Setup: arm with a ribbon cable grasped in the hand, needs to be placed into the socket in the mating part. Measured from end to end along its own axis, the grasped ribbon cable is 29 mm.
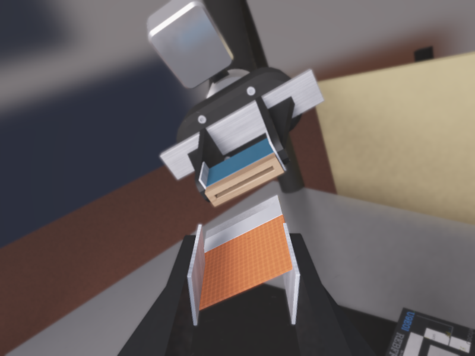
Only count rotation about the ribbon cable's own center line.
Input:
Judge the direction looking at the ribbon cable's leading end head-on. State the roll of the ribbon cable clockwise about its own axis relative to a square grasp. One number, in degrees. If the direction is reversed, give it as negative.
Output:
30.4
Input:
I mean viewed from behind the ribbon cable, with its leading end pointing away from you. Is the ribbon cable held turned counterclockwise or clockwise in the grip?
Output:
counterclockwise
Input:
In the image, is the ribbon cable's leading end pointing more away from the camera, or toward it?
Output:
away
